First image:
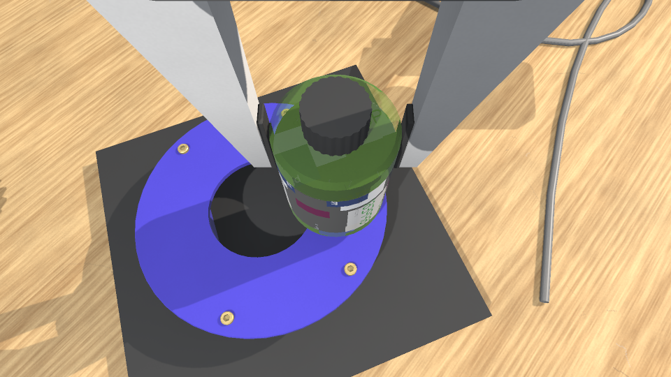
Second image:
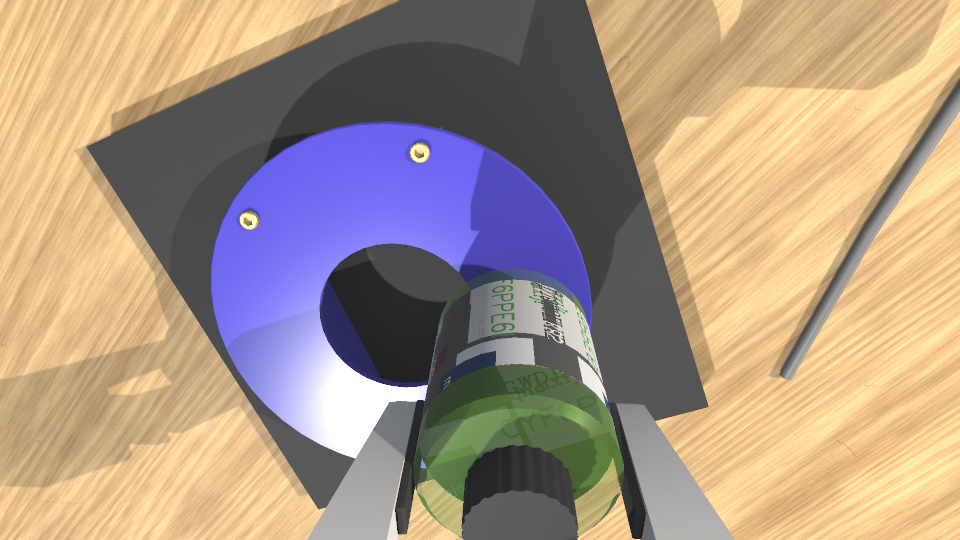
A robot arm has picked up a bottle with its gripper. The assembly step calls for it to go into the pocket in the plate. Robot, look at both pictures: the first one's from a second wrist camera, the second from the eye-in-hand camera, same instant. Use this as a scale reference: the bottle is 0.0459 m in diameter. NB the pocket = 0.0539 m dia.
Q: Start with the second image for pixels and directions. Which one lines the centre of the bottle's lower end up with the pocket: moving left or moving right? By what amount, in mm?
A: Left, 36.6 mm

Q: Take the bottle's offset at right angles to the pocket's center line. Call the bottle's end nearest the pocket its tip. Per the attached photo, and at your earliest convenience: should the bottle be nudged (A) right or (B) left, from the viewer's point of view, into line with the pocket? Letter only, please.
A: B

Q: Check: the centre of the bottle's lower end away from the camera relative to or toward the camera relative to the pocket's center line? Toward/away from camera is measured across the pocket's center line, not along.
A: Toward

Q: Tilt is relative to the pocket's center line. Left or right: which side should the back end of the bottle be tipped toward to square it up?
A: Left

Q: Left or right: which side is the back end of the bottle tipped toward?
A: Right

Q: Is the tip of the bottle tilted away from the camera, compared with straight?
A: No

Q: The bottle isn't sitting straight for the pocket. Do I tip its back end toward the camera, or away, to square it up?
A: Toward
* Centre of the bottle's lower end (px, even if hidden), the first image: (335, 191)
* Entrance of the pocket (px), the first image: (261, 205)
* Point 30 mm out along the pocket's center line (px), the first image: (246, 179)
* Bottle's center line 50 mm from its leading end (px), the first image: (335, 141)
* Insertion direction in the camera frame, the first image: [0.04, 0.43, 0.90]
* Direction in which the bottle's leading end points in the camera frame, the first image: [0.00, 0.37, 0.93]
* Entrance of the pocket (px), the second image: (398, 319)
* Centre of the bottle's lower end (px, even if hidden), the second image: (512, 331)
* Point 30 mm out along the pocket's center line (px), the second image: (377, 368)
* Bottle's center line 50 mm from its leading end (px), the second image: (516, 447)
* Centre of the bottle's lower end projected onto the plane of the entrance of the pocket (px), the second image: (513, 316)
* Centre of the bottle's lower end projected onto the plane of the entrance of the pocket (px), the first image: (336, 200)
